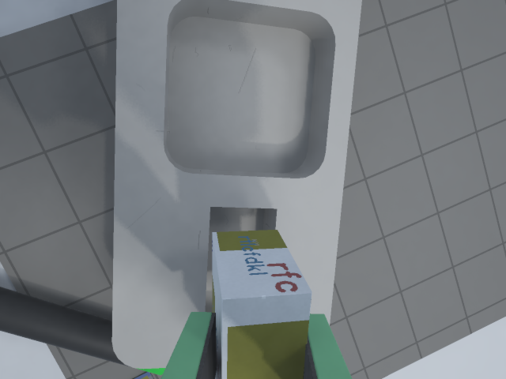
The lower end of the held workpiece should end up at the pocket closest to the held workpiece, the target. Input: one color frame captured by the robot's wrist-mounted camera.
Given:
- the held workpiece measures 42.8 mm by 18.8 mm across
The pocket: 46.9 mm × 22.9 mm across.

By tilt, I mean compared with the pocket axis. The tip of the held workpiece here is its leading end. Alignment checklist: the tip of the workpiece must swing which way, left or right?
left
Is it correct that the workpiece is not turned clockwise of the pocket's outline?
Yes
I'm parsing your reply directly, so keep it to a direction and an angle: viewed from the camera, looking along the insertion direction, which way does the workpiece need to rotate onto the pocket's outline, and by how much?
clockwise 4°
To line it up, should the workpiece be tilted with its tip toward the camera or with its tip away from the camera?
Tilt it 9° with its tip away from the camera.
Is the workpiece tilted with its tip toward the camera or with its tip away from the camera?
It's tilted 9° with its tip toward the camera.
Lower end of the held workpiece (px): [243, 294]
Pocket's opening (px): [240, 273]
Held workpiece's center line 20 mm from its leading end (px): [254, 341]
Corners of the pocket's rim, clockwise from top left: [210, 206], [277, 208], [267, 335], [203, 338]
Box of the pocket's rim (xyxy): [203, 206, 277, 338]
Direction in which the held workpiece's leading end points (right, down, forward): [-0.17, -0.31, 0.94]
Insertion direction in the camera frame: [-0.18, -0.14, 0.97]
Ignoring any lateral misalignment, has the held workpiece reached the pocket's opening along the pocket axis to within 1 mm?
No
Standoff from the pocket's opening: 16 mm
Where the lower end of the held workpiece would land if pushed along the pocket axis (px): [236, 275]
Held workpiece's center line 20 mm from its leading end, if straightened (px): [255, 328]
